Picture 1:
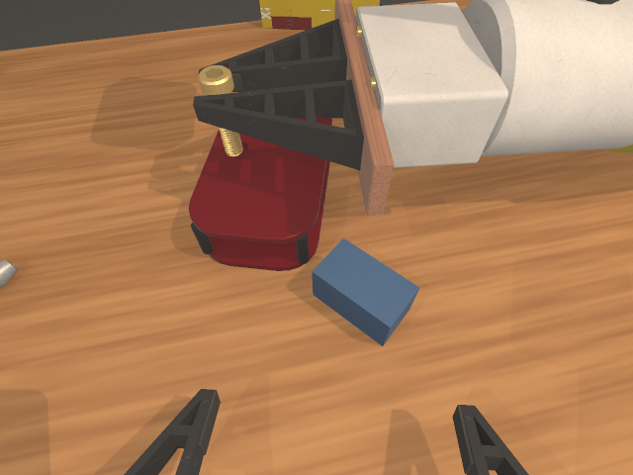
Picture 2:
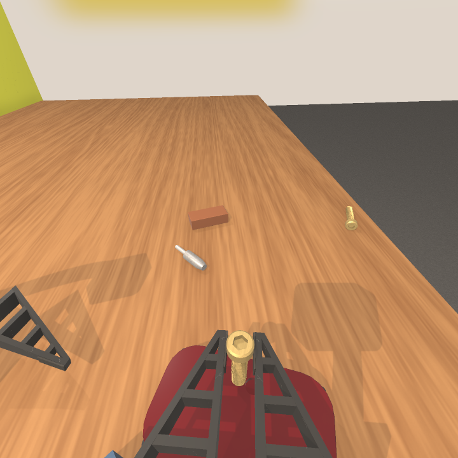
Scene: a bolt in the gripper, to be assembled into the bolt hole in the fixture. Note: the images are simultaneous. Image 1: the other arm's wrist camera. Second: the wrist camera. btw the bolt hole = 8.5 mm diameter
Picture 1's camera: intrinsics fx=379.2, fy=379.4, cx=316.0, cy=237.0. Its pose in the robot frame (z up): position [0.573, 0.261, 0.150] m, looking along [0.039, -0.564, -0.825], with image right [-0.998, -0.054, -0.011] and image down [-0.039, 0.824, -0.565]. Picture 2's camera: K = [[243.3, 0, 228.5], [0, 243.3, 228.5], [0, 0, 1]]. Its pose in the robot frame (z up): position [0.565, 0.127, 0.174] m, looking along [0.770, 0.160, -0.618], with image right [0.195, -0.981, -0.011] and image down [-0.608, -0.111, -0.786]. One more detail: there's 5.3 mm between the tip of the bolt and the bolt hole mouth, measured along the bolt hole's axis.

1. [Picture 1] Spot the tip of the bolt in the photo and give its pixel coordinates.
(234, 151)
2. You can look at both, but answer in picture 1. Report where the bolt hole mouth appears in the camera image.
(240, 147)
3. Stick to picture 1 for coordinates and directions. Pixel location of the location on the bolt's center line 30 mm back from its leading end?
(219, 92)
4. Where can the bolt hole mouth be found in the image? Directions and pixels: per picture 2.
(253, 385)
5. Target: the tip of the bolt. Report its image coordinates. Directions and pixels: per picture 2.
(238, 378)
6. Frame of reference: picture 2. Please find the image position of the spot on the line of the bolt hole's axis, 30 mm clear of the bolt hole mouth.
(256, 361)
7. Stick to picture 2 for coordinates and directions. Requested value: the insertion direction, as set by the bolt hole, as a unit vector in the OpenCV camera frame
[0.01, 0.79, 0.62]
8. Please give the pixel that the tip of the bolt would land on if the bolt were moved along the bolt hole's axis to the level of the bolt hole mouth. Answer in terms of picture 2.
(238, 382)
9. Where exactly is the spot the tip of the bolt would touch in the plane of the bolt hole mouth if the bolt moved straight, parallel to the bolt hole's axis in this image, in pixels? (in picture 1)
(236, 159)
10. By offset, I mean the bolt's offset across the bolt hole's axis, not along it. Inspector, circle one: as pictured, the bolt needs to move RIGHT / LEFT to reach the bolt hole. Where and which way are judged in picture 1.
Right
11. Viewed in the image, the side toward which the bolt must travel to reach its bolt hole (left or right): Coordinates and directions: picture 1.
Right
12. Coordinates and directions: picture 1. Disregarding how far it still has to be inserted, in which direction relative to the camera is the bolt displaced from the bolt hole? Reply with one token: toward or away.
toward
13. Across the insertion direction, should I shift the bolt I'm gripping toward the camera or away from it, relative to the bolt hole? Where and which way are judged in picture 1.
I should shift it away from the camera.
